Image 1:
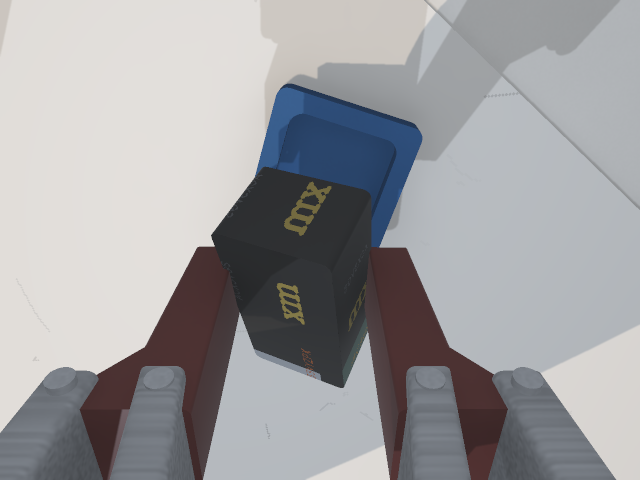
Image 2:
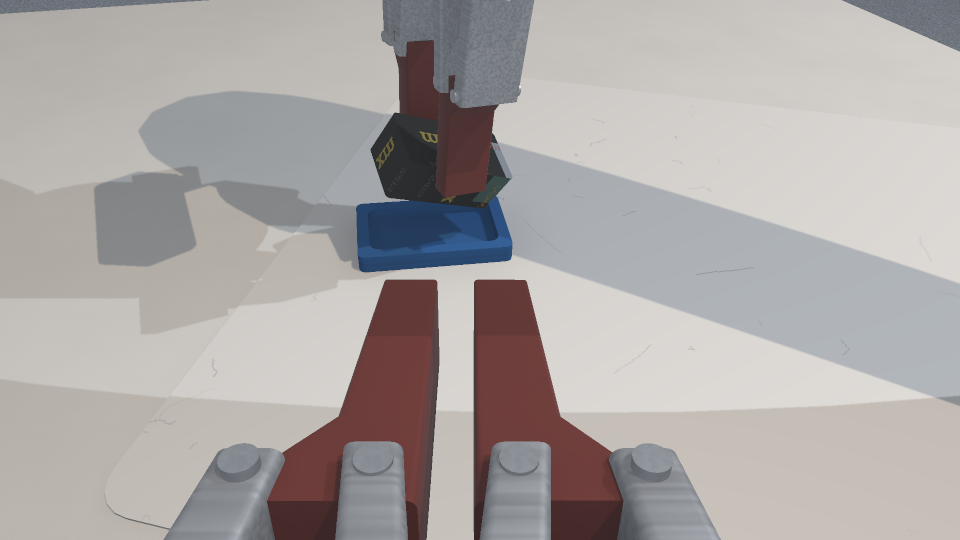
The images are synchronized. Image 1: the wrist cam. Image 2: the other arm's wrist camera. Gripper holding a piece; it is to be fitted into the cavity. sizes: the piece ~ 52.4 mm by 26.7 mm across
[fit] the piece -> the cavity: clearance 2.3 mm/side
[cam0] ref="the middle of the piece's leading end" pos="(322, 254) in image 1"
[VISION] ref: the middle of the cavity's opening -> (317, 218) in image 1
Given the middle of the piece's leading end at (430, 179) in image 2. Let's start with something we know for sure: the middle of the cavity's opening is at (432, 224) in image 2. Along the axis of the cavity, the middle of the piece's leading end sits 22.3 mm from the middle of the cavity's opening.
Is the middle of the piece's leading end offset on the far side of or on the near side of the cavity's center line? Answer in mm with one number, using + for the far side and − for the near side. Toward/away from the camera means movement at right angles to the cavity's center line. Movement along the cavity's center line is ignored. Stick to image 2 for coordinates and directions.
2.5

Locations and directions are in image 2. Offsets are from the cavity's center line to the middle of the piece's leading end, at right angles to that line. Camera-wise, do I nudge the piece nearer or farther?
nearer

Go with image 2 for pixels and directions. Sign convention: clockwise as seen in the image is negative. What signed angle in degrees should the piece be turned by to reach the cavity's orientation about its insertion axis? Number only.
-17

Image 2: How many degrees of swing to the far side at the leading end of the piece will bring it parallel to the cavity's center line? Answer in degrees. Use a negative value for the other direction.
-13

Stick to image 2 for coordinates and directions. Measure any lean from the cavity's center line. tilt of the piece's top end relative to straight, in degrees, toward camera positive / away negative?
+13°

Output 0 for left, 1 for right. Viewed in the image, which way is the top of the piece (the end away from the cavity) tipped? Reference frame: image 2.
1
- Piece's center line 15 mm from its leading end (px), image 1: (297, 299)
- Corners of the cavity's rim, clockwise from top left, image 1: (292, 109), (400, 144), (337, 308), (244, 282)
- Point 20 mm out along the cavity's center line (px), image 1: (313, 248)
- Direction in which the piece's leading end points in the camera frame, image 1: [0.40, -0.71, 0.58]
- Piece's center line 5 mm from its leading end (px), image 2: (435, 171)
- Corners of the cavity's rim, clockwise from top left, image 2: (367, 209), (487, 201), (499, 240), (369, 249)
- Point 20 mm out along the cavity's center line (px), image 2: (431, 186)
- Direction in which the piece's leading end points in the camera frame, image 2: [-0.54, 0.54, 0.65]
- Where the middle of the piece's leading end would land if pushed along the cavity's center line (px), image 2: (431, 221)
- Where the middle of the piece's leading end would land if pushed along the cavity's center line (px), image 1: (325, 220)
